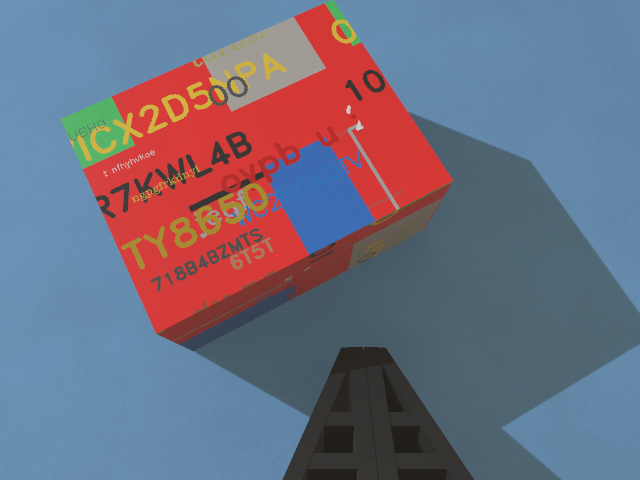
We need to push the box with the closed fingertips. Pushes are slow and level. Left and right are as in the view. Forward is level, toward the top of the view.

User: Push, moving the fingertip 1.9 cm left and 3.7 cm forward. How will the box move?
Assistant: It slides along with almost no turn.
